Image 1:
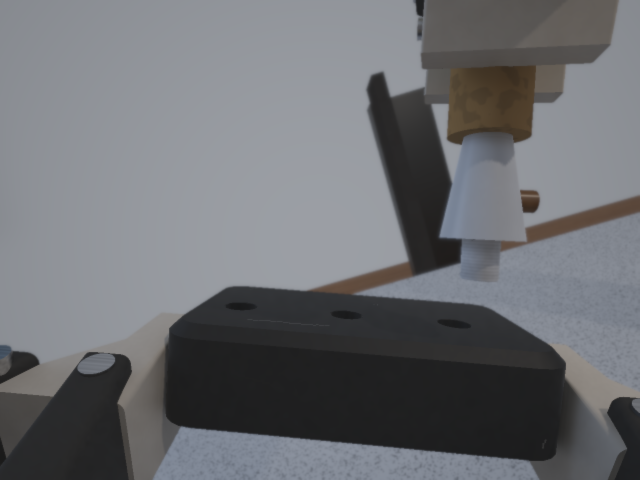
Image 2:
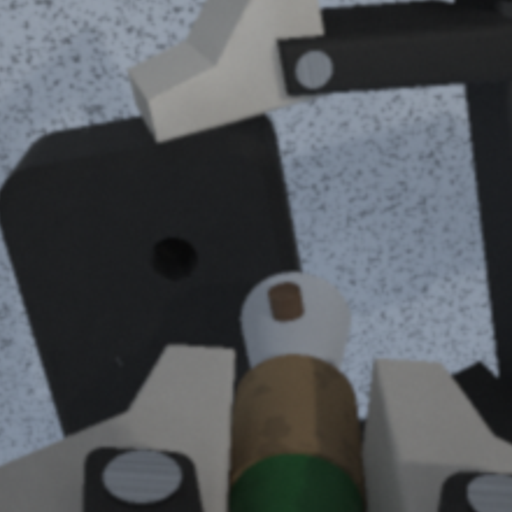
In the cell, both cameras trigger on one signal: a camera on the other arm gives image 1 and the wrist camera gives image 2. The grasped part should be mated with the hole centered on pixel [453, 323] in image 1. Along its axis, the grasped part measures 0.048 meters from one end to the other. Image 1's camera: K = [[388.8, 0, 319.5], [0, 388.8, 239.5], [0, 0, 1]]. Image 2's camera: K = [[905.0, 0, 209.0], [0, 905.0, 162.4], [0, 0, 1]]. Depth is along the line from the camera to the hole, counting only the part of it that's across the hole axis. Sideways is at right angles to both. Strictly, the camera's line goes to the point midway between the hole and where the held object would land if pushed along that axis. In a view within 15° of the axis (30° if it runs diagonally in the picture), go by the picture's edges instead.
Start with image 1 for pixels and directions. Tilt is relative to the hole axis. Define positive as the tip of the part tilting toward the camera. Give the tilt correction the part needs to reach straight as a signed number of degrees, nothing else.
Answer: -2
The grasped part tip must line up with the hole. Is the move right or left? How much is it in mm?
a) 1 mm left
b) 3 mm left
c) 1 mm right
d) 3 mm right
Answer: b
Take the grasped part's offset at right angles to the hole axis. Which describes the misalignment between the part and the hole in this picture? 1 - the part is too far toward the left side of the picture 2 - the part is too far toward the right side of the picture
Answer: 2
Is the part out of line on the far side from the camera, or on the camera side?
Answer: On the camera side, 15 mm.
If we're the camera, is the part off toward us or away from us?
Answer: toward us
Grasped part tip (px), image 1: [478, 279]
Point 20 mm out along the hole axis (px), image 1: [464, 215]
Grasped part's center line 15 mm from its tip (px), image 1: [485, 176]
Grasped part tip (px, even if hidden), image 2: [296, 293]
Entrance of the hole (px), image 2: [173, 259]
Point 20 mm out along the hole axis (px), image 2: [156, 343]
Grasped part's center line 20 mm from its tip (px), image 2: [295, 402]
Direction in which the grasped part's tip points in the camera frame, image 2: [0.09, -0.37, 0.92]
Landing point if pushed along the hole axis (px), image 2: [293, 252]
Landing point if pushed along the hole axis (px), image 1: [472, 350]
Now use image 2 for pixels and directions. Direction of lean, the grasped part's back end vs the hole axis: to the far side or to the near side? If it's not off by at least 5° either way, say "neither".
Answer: neither
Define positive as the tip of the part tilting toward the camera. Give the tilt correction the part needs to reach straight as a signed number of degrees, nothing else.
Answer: -2
